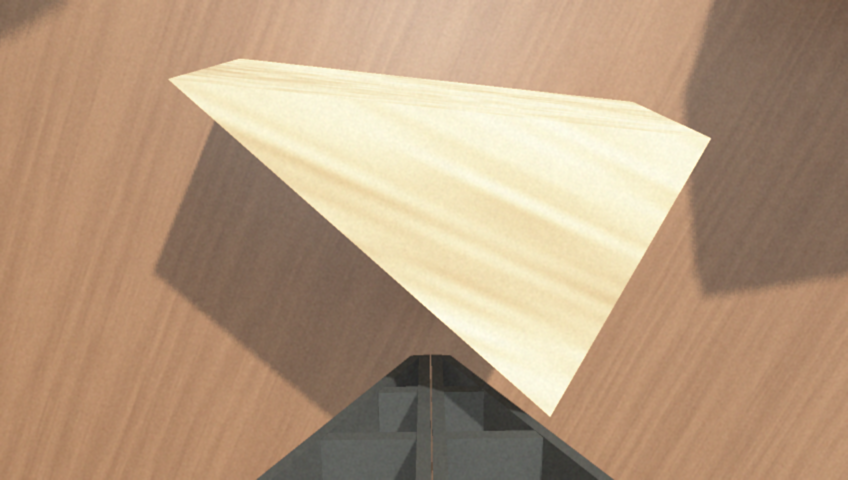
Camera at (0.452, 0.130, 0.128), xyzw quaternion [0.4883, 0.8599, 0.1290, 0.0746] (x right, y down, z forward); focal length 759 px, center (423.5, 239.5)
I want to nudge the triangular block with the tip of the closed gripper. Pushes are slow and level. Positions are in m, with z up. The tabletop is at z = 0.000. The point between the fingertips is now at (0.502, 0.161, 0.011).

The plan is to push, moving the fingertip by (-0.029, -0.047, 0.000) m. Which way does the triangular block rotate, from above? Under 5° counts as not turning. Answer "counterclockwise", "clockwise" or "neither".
clockwise

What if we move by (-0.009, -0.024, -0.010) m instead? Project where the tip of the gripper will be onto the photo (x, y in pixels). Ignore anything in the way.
(340, 240)
